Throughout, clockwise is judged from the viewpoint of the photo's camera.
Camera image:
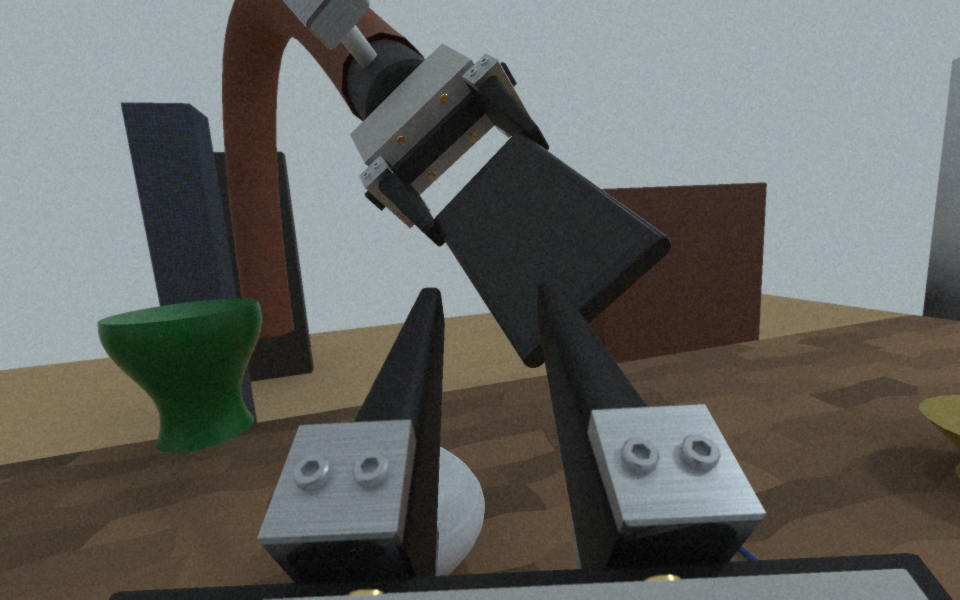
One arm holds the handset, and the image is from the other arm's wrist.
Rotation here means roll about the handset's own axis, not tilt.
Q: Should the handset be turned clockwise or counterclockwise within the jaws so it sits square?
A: clockwise
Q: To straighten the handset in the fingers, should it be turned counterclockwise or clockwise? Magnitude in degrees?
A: 4.8° clockwise
